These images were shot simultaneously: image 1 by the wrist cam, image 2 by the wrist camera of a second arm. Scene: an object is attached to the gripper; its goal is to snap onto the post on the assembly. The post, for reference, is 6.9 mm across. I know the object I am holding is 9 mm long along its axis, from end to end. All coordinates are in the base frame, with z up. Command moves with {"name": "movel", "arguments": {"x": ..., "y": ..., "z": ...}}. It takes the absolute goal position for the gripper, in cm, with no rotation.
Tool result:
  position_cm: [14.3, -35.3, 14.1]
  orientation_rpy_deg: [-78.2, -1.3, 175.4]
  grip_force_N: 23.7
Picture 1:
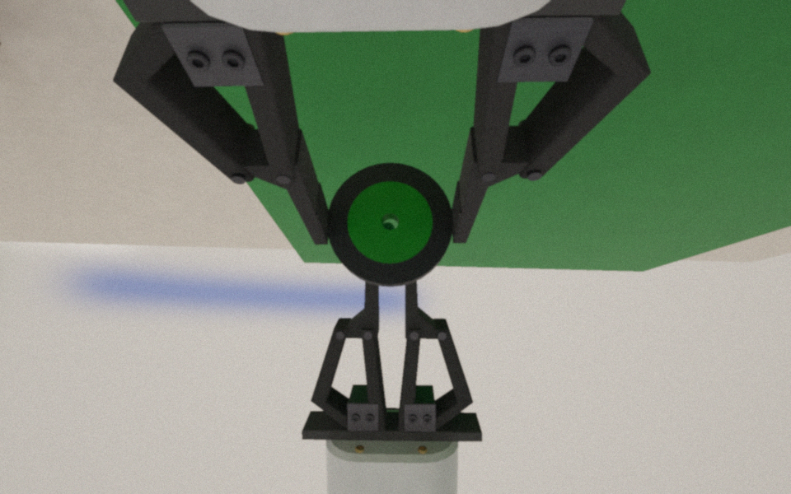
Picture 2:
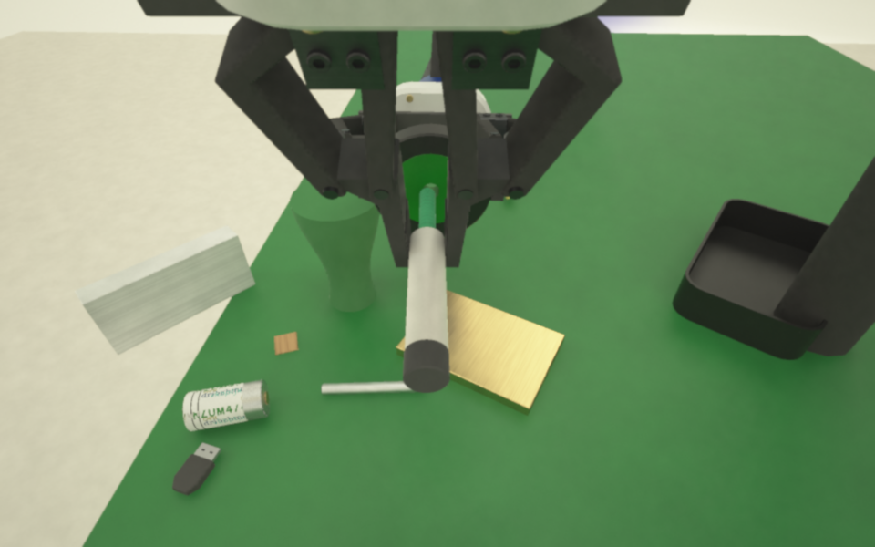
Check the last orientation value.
[-78.2, -1.3, 175.4]
